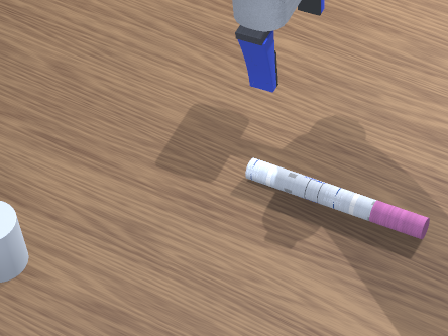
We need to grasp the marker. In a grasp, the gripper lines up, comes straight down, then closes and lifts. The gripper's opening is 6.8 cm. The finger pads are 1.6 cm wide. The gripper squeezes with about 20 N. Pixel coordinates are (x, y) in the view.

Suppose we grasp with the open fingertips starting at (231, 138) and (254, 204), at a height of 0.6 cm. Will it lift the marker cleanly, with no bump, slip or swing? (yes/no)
no
